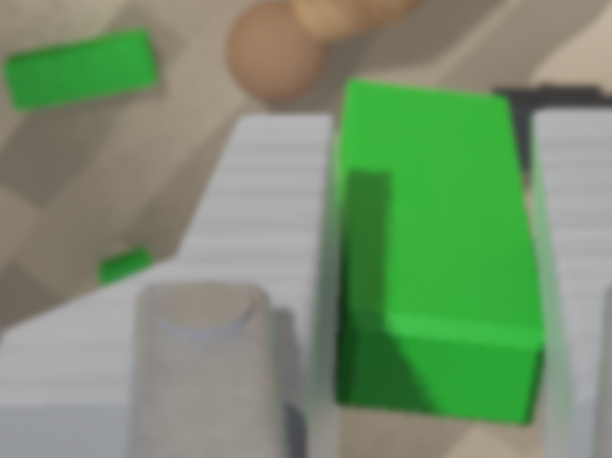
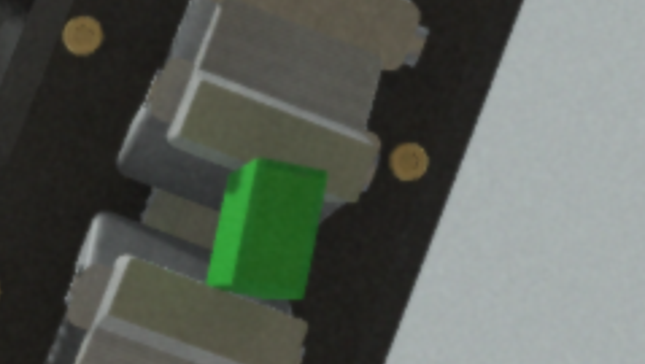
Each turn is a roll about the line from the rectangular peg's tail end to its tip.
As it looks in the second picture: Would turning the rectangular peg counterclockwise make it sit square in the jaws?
No
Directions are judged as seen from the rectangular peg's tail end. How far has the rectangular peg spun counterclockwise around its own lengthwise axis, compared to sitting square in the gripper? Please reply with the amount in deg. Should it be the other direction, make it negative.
-9
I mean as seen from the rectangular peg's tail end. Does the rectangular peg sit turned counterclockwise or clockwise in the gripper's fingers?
Clockwise
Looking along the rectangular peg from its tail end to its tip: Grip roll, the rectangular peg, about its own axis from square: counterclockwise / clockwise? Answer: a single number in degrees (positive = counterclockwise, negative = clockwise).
-9
